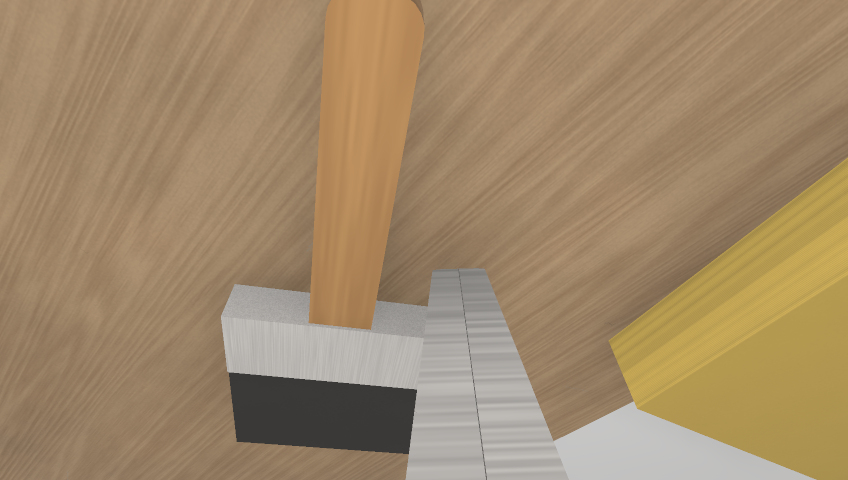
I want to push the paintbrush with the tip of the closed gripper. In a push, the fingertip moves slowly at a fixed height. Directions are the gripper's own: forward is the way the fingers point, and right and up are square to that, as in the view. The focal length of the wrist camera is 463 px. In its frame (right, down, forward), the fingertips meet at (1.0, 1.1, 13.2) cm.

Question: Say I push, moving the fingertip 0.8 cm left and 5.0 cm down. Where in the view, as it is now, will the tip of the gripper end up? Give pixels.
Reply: (433, 381)

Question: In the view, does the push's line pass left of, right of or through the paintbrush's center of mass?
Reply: Right of it

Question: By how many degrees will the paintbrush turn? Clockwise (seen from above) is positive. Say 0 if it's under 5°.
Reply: 25
